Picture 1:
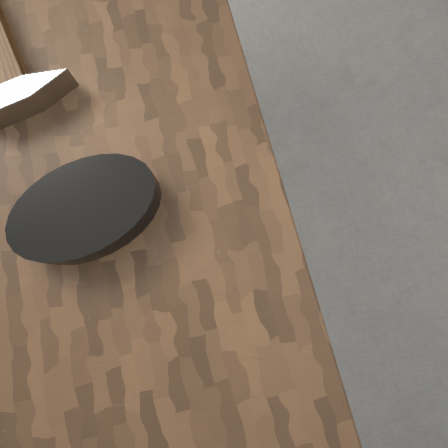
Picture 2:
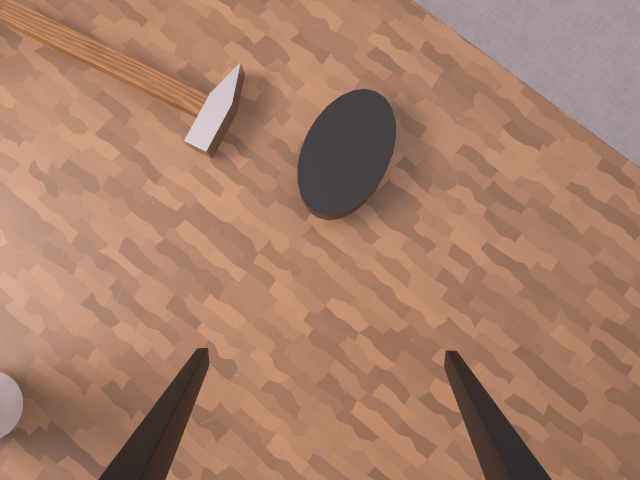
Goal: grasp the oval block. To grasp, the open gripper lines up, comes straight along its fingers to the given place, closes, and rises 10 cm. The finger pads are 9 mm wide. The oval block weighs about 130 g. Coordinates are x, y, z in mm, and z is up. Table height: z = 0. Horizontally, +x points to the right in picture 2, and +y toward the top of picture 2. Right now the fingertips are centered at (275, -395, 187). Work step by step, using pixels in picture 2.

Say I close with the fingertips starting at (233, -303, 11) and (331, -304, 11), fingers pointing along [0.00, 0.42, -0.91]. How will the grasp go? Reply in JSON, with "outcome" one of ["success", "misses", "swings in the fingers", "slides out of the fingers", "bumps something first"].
Open fingertips: (274, 210) and (394, 210)
Their height above the table: 11 mm
Way in: clear.
The fingers overlap it by 13 mm from their tips.
They meet a corner or a slope.
That's too steep for friction to hold.
Answer: {"outcome": "slides out of the fingers"}
